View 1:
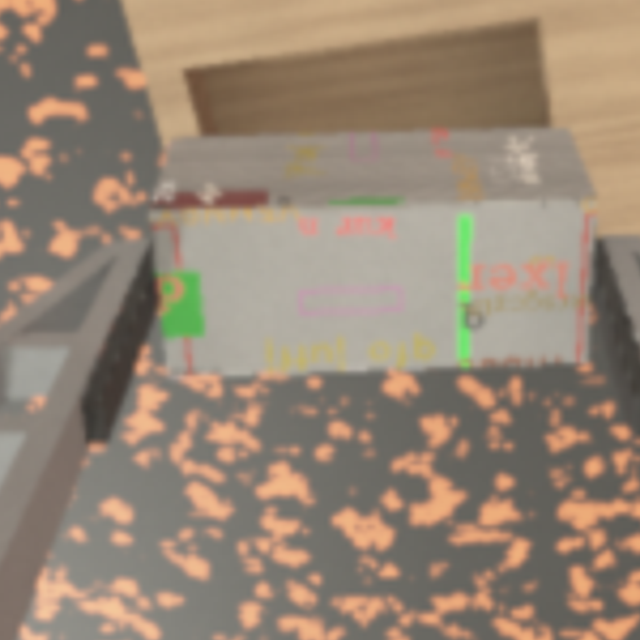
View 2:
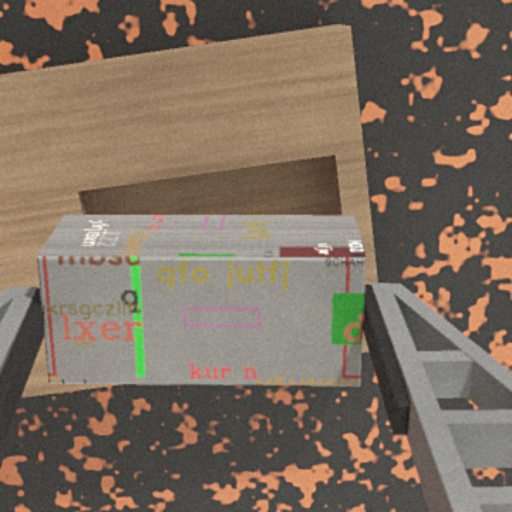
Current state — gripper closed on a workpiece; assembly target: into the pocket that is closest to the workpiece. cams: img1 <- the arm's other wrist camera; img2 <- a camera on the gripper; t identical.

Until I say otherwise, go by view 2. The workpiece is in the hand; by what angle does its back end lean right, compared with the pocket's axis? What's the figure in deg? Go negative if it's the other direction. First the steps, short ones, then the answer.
Leading end at (210, 273)
20 mm back along its center line: (202, 322)
If it were straight, that would be at (205, 309)
The difference has a component of 3.4 px left
At about 6.89 px/mm, that's 3.4 / 6.89 = 0.5 mm
Its back end leans asin(0.5 / 20) = 1° that way, so its leading end points right
Final answer: -1
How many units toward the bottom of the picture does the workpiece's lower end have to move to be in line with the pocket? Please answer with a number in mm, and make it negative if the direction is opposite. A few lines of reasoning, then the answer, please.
Leading end at (210, 273), pocket at (214, 231)
Gap along the axis ≈ 26.3 mm
Pushed straight in, it lands at (215, 236)
Its miss has a component of 5.3 px toward the bottom of the picture
Scale that way ≈ 5.11 px/mm
Offset = 5.3 / 5.11 = 1.0 mm
Final answer: -1.0
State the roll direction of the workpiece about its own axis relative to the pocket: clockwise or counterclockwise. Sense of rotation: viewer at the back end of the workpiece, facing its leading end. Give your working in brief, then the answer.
Across its leading end, its midline runs from (70, 272) to (352, 273)
Matched to the pocket, that would run from (72, 290) to (351, 255)
So it's rolled about 8° clockwise
Final answer: Clockwise
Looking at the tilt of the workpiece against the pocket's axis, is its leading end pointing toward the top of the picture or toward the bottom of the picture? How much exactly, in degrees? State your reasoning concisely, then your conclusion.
Leading end at (210, 273)
20 mm back along its center line: (202, 322)
If it were straight, that would be at (205, 309)
The difference has a component of 12.8 px toward the bottom of the picture
At about 6.56 px/mm, that's 12.8 / 6.56 = 2.0 mm
Its back end leans asin(2.0 / 20) = 6° that way, so its leading end points toward the top of the picture
Final answer: Up, 6°
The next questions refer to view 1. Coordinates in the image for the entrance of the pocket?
(374, 117)
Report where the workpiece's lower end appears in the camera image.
(373, 209)
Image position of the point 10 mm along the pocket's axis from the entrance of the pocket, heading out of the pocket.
(374, 152)
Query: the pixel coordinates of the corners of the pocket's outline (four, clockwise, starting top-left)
(181, 68), (542, 16), (556, 163), (219, 210)
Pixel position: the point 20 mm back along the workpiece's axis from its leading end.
(377, 289)
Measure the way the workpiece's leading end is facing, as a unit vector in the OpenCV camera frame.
[-0.06, -0.46, 0.88]
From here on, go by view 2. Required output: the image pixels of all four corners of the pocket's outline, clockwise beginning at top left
(77, 191), (335, 154), (348, 270), (100, 304)
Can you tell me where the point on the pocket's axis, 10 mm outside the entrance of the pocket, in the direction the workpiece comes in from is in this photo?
(213, 243)
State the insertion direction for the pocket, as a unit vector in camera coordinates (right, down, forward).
[0.01, -0.29, 0.96]
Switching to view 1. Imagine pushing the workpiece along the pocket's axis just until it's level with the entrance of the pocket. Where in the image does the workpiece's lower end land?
(373, 110)
